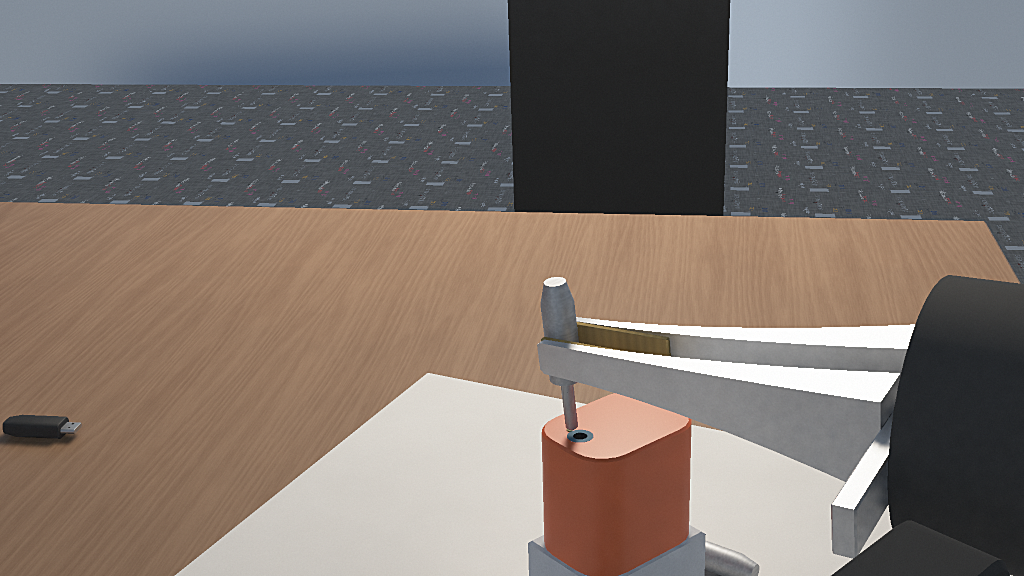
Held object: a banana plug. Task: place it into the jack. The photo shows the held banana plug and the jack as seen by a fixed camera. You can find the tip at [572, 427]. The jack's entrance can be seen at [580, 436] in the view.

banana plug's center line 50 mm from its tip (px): [555, 284]

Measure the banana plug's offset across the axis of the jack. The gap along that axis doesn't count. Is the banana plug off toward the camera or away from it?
away

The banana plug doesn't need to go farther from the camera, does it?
No, it doesn't.
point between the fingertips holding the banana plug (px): [553, 344]

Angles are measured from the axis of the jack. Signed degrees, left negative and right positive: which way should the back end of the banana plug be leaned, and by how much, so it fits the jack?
+5.1°

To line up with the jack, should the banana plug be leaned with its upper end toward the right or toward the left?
Its upper end should be leaned toward the right.

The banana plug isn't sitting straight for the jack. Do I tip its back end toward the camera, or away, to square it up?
Away

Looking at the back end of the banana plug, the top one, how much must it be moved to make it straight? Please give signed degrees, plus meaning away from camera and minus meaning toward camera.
+2.6°
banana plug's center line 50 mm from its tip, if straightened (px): [569, 280]
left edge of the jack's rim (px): [572, 436]
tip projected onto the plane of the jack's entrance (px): [572, 433]
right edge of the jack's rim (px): [587, 436]
